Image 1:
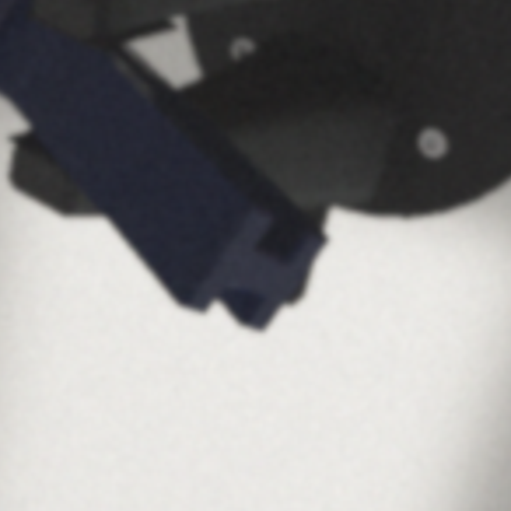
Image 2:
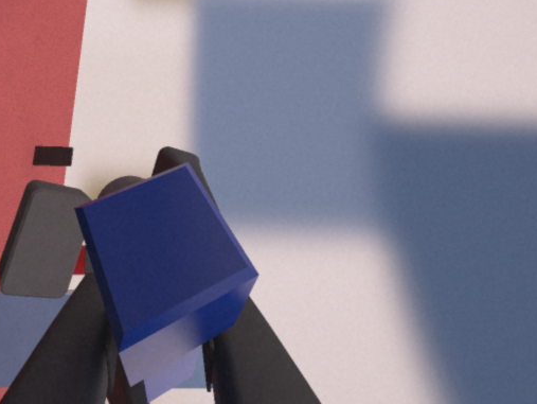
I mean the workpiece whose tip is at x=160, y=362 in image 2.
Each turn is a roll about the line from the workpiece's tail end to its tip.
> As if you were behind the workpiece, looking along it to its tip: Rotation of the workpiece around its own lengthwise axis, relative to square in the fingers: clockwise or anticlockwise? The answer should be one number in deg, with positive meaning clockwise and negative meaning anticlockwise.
-25.1

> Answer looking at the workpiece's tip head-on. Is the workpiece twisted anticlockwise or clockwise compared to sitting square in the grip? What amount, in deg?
clockwise, 25.1°

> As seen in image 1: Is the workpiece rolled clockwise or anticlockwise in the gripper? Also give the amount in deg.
clockwise, 25.1°

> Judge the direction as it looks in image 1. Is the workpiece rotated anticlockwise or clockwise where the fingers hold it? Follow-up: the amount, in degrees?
clockwise, 25.1°
